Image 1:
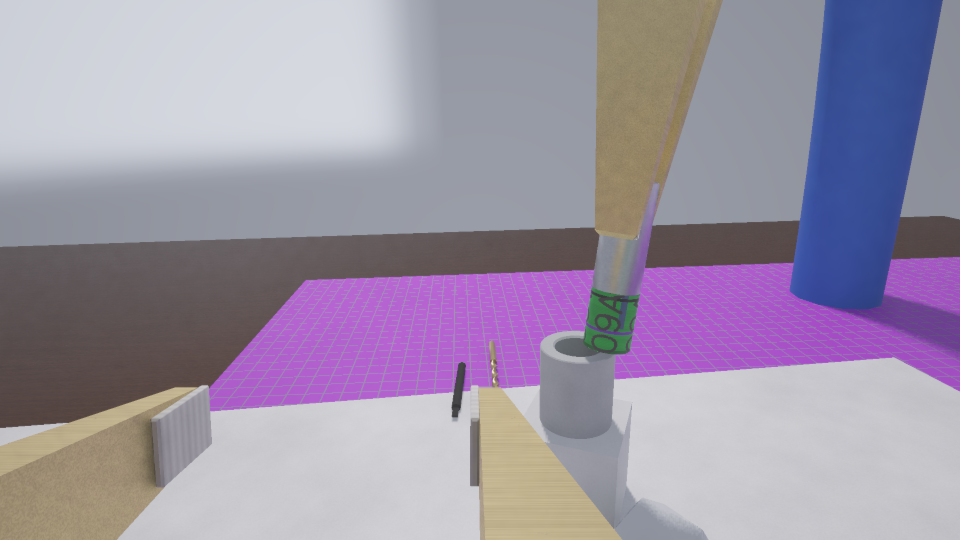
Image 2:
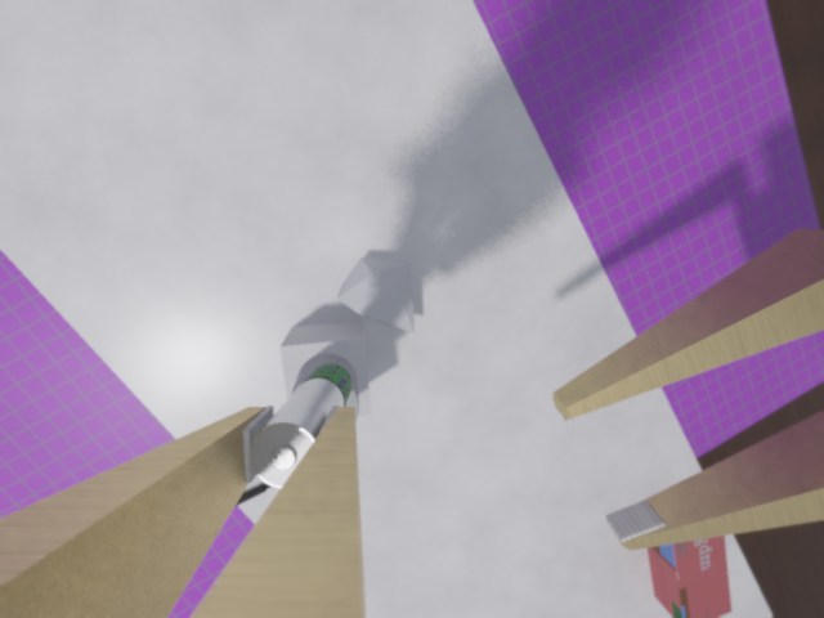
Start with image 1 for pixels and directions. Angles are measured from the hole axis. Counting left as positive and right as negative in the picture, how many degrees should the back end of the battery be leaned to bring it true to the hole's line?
6°
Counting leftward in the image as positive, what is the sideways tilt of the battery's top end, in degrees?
-6°
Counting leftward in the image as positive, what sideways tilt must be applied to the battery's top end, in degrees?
6°
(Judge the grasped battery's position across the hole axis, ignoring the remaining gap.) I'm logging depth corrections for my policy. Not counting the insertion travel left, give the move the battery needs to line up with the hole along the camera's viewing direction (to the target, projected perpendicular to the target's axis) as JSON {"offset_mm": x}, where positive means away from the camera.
{"offset_mm": 6}
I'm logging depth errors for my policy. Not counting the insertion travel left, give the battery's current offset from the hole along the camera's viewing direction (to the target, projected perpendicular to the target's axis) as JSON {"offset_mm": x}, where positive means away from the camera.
{"offset_mm": -6}
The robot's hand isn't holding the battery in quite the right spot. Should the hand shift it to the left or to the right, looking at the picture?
It should shift it to the left.
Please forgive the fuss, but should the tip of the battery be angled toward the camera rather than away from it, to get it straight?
No
